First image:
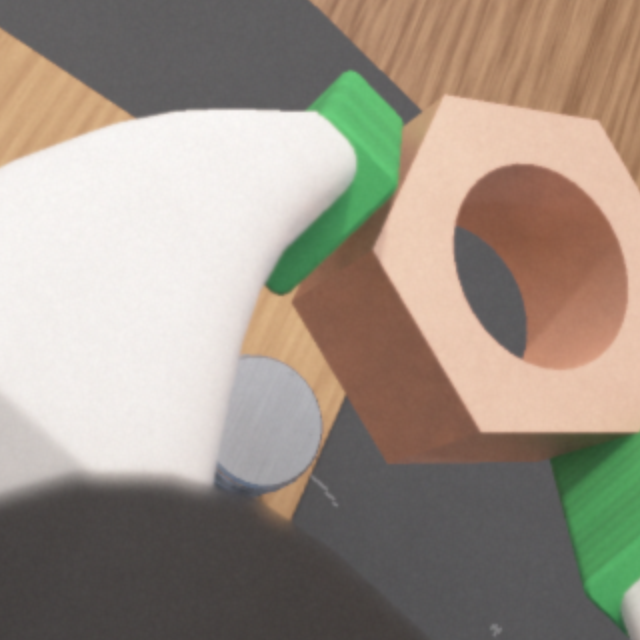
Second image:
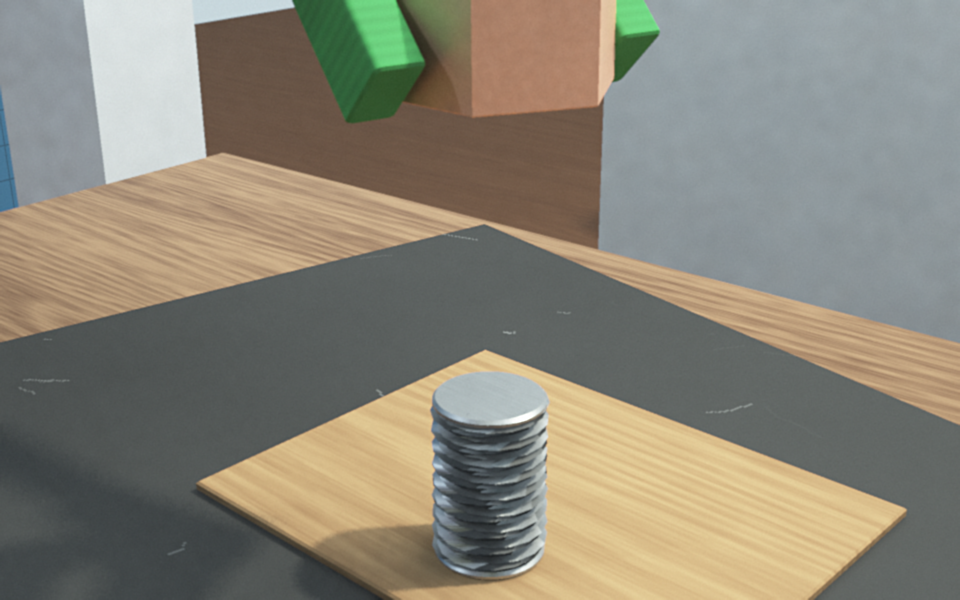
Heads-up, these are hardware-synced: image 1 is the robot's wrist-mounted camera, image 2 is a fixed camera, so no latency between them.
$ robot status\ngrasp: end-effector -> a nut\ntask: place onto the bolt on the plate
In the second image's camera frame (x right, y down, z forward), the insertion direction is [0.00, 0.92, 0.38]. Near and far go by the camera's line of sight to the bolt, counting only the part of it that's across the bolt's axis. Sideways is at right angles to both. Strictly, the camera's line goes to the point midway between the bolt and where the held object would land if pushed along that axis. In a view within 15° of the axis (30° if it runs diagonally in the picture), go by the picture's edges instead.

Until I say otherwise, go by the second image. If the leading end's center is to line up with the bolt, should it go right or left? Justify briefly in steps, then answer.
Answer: Leading end at (499, 88), bolt at (489, 395)
Gap along the axis ≈ 61.0 mm
Pushed straight on, it lands at (498, 392)
Its miss has a component of 8.6 px right
Scale that way ≈ 5.04 px/mm
Offset = 8.6 / 5.04 = 1.7 mm
Final answer: left
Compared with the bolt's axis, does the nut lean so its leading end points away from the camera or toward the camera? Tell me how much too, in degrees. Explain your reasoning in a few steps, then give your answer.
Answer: Leading end at (499, 88)
10 mm back along its center line: (499, 32)
If it were straight, that would be at (499, 32)
The difference has a component of 0.0 px away from the camera
At about 1.01 px/mm, that's 0.0 / 1.01 = 0.0 mm
Its back end leans asin(0.0 / 10) = 0° that way
Final answer: 0 degrees
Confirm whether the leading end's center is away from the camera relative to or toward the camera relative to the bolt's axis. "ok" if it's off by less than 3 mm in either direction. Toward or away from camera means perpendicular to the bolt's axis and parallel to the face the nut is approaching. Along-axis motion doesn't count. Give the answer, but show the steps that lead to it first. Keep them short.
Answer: The second image: leading end at (499, 88), bolt at (489, 395)
The first image: leading end at (448, 312), bolt at (262, 420)
Let g be the gap along the axis, d the offset away from the second image's camera, and s the offset to the right in the second image
s ≈ 1.7 mm
In the second image it looks 54.9 mm out along the axis: 0.89 g + 0.45 d = 54.9
In the first image it looks 26.9 mm out along the axis: 0.45 g - 0.87 d + 0.19 s = 26.9
Solving: g = 61.1 mm, d = 1.1 mm
Final answer: ok
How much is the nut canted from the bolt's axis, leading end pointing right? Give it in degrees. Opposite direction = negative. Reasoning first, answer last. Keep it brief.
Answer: Leading end at (499, 88)
10 mm back along its center line: (499, 32)
If it were straight, that would be at (499, 32)
The difference has a component of 0.4 px left
At about 5.66 px/mm, that's 0.4 / 5.66 = 0.1 mm
Its back end leans asin(0.1 / 10) = 1° that way, so its leading end points right
Final answer: 1
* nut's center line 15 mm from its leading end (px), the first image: (516, 278)
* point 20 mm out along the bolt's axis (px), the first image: (315, 394)
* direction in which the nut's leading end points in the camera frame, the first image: [-0.51, 0.26, 0.82]
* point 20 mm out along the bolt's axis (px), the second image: (489, 301)
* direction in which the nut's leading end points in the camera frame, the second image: [0.01, 0.92, 0.38]
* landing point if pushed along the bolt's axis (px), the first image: (255, 411)
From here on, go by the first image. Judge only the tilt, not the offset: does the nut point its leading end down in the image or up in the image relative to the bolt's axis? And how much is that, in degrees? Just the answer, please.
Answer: 0 degrees
